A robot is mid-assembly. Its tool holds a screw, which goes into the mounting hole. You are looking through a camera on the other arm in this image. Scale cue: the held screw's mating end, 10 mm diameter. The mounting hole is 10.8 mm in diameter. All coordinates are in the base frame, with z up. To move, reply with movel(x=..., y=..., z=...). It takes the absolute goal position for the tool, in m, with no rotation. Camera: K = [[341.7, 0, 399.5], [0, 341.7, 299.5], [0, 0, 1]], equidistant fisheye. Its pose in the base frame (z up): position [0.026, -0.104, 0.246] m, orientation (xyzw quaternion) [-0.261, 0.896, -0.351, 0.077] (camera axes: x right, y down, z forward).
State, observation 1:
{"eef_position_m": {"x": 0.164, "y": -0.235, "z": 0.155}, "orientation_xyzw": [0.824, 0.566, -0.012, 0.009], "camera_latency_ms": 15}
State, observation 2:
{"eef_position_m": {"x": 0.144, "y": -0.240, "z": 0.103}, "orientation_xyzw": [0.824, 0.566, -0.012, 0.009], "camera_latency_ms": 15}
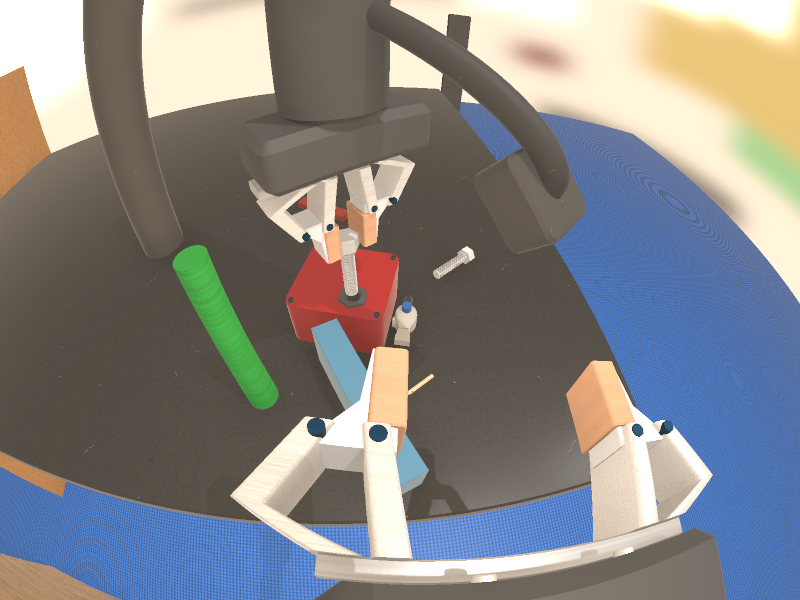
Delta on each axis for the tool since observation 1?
{"x": -0.020, "y": -0.005, "z": -0.052}

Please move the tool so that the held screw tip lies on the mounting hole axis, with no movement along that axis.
movel(x=0.146, y=-0.243, z=0.103)

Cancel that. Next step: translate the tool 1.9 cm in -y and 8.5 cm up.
movel(x=0.144, y=-0.259, z=0.188)
